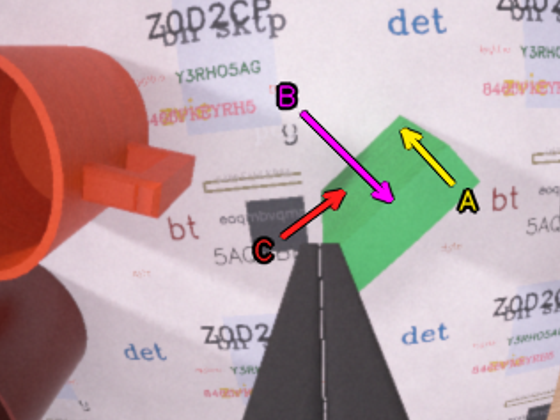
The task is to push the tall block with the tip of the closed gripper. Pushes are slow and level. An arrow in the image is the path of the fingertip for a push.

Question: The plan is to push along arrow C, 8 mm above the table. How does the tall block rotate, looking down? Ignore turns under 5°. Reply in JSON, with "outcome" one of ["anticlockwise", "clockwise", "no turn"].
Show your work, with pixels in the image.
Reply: The push goes from (283, 236) to (341, 193).
In the image, it goes mostly right.
The center of mass is at (383, 187). Projected to the push's height, it's at (373, 169).
The push's line passes through the center of mass.
Pushing right, through the center of mass, slides it with almost no turn.
Answer: {"outcome": "no turn"}
